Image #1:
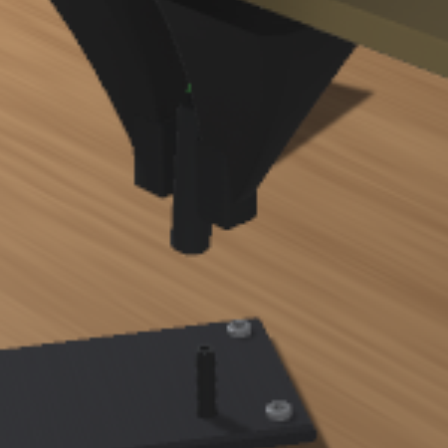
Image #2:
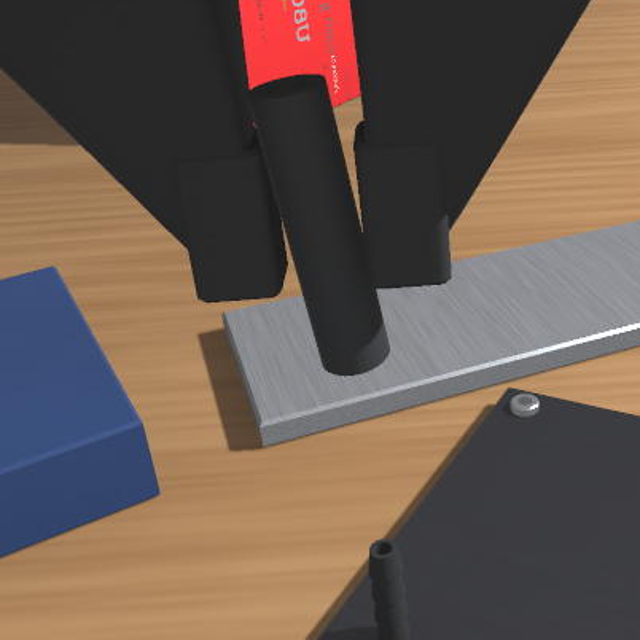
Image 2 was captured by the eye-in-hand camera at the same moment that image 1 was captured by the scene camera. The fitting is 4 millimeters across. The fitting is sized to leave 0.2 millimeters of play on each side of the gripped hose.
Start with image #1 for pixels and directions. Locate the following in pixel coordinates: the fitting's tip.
(205, 348)
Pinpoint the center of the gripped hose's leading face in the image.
(190, 245)
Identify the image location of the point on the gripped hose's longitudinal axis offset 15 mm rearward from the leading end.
(195, 173)
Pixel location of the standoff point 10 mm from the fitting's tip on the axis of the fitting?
(203, 300)
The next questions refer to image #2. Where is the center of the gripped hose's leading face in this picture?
(356, 357)
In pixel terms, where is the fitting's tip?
(383, 548)
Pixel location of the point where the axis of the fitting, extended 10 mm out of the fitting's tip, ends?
(374, 477)
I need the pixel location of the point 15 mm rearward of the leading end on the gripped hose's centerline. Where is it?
(323, 230)
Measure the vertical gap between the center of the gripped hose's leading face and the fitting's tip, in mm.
23.1
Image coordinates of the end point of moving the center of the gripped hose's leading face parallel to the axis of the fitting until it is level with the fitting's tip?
(377, 526)
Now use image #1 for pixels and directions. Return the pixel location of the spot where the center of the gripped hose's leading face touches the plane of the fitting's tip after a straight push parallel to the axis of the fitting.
(193, 357)
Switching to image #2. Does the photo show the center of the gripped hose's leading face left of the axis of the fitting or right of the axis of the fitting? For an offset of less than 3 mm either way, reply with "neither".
neither
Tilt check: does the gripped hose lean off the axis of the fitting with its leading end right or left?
right
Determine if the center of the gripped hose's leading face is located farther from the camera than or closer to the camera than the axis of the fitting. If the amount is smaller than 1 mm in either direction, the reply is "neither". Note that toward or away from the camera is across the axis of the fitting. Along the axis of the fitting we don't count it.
farther
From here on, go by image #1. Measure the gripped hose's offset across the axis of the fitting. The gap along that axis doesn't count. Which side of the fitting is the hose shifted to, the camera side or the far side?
The camera side, 2.9 mm.
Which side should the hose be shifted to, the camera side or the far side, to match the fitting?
The far side, 2.9 mm.
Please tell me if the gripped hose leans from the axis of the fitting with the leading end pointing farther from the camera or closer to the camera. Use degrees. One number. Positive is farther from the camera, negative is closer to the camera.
4.7
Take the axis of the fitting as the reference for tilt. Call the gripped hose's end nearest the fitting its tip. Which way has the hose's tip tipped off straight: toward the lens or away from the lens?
Away from the lens, by 4.7°.
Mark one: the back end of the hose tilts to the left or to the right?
right
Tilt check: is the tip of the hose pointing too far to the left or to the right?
left
